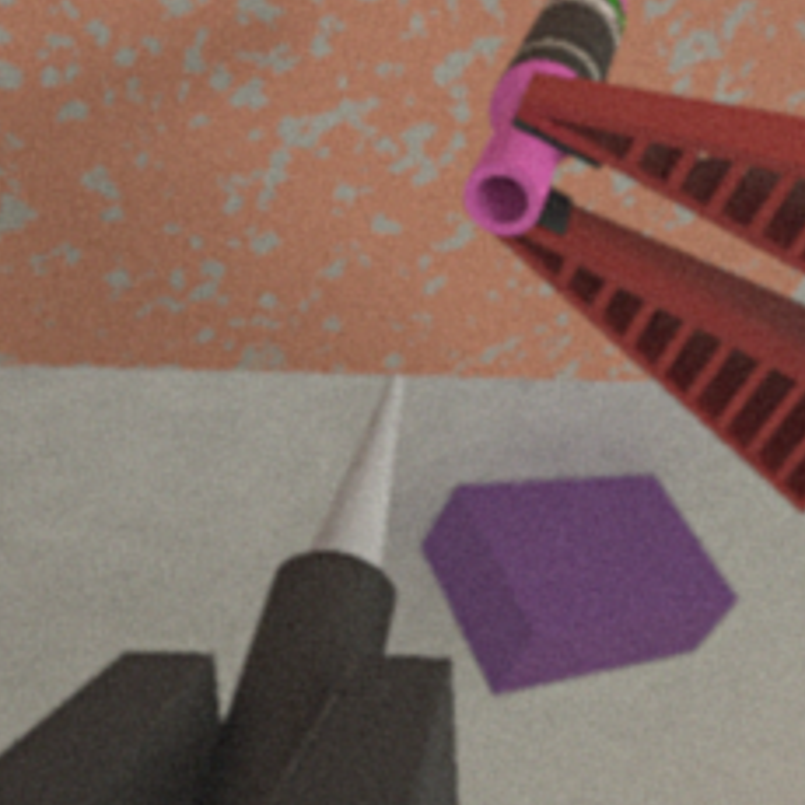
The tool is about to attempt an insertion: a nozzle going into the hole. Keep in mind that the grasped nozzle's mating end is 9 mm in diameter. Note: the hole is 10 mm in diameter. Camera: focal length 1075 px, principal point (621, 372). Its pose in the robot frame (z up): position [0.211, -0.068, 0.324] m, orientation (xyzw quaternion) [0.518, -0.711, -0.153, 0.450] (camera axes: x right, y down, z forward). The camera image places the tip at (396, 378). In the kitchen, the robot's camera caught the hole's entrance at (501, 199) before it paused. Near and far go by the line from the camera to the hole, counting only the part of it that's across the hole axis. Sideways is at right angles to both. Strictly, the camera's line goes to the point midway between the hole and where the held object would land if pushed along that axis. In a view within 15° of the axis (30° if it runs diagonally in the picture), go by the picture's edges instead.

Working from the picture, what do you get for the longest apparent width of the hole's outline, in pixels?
56
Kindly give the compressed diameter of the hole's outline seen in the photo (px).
48
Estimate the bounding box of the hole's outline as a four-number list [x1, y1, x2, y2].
[474, 174, 529, 224]
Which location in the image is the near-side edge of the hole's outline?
(512, 177)
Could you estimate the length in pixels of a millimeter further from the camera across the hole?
4.9
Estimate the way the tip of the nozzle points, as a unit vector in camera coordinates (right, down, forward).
[0.04, -0.67, 0.74]
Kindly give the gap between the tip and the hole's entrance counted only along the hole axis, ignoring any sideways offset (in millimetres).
57
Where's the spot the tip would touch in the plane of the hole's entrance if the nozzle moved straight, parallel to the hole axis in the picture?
(483, 199)
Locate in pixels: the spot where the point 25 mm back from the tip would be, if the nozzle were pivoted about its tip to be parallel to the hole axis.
(338, 497)
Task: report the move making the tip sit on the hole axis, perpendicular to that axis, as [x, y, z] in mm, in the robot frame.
[0.0, -2.8, 1.9]
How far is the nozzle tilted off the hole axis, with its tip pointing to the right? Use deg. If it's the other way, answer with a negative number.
-7
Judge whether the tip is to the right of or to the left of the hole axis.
Left
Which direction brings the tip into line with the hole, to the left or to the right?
Right
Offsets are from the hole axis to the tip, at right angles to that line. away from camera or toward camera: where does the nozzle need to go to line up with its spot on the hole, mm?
toward camera, 2 mm
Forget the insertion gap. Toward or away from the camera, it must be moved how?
Toward the camera
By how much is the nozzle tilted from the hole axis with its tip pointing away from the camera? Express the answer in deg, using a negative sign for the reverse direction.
-5
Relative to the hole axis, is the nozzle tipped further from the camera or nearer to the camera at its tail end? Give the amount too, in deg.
5 deg further
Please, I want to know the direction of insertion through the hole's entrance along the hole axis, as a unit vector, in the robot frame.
[-0.33, -0.53, -0.78]
